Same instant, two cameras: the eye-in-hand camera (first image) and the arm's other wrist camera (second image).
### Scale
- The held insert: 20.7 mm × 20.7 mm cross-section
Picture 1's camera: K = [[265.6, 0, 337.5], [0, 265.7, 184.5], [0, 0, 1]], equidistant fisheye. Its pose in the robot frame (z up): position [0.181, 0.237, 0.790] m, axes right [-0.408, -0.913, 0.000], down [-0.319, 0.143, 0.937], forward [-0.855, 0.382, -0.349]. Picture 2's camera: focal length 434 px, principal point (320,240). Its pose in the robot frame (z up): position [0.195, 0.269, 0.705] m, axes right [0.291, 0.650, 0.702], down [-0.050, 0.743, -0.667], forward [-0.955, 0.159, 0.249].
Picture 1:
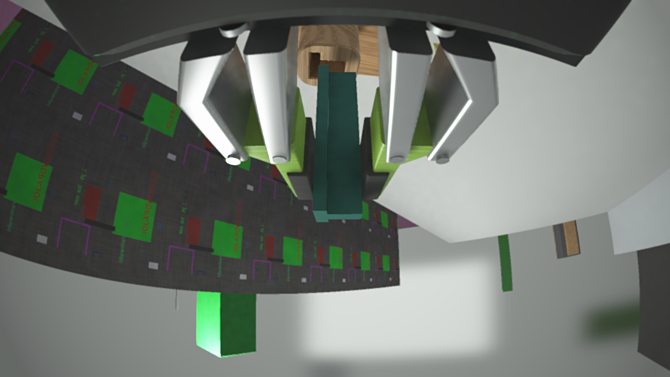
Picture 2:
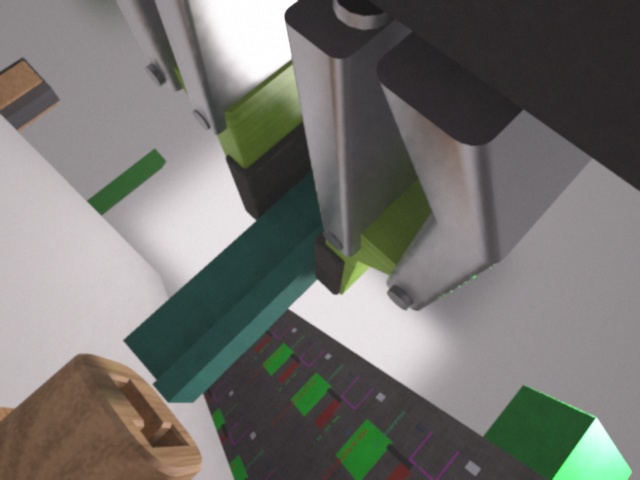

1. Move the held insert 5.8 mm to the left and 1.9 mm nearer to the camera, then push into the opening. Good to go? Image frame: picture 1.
No. Roll the held insert 5.7° clockwise, as seen from its tail end. Then make that move, and push it straight in.
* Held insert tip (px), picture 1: (337,77)
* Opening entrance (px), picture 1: (327,67)
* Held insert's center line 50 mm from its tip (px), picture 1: (337,153)
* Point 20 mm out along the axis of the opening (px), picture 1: (326,92)
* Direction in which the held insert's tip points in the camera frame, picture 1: [-0.01, -0.94, 0.35]
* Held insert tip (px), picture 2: (155,372)
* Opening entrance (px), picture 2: (145,409)
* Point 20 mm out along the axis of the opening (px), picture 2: (208,348)
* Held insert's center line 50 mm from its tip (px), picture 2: (296,238)
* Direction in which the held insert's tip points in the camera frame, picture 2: [-0.70, 0.67, -0.25]
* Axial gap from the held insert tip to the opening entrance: 6.7 mm
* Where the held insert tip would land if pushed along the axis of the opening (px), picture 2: (133,392)
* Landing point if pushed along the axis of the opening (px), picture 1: (337,69)
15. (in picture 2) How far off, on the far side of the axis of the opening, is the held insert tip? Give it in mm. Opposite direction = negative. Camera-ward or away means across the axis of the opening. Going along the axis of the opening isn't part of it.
3.5
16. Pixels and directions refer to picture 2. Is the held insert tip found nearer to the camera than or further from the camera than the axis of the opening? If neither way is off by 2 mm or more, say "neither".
Further
